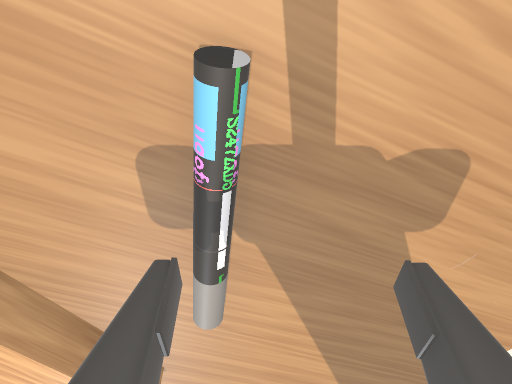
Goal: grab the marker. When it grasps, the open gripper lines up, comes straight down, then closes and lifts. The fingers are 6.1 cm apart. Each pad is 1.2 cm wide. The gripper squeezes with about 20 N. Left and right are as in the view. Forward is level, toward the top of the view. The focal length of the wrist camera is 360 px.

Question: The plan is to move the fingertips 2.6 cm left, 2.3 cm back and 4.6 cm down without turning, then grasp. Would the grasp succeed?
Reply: Yes.

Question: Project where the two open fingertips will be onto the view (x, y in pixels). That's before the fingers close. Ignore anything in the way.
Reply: (143, 212) and (290, 214)
